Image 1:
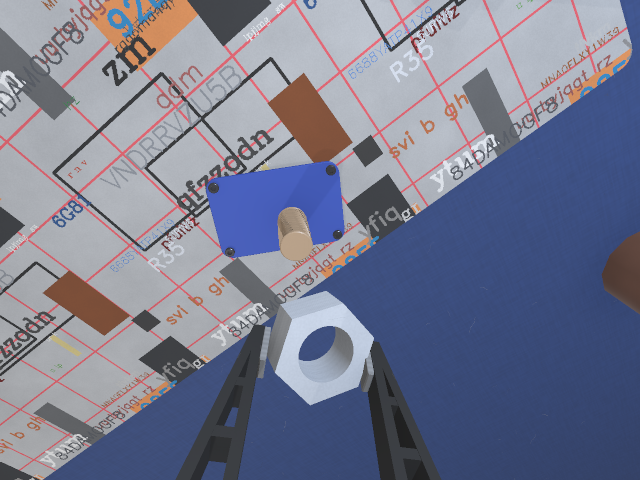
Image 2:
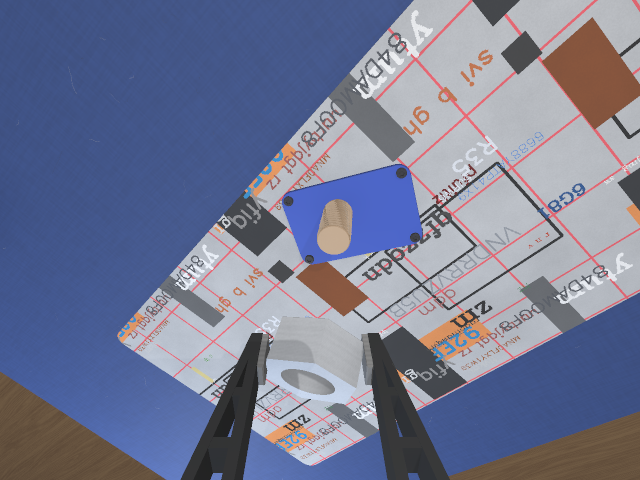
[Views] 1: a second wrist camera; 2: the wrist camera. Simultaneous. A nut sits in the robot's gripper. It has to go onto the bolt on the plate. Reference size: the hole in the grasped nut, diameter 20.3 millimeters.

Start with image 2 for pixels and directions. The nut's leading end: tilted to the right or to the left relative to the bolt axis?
Right

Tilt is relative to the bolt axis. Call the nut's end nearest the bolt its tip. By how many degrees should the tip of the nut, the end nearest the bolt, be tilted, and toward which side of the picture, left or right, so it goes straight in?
7° to the left

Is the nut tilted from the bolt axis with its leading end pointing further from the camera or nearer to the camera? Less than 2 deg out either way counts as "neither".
Nearer

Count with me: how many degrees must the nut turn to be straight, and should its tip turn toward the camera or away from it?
20 degrees, away from the camera.

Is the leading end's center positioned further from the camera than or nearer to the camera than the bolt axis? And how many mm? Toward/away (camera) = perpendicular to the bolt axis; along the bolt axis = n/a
Further, 1.4 mm
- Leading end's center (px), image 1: (311, 335)
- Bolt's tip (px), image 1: (296, 246)
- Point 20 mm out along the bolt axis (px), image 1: (299, 264)
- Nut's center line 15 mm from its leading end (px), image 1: (324, 352)
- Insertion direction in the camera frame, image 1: [-0.12, -0.43, 0.89]
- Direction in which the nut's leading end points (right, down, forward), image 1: [-0.32, -0.12, 0.94]
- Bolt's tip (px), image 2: (333, 240)
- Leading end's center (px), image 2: (319, 339)
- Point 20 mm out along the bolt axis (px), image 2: (330, 258)
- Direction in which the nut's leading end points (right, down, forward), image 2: [0.26, -0.72, 0.65]
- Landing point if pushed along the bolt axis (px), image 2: (334, 242)
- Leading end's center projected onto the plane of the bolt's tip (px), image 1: (296, 244)

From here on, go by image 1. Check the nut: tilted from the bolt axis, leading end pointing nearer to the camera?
No

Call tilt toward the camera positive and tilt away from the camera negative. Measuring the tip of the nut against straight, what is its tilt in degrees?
-16°
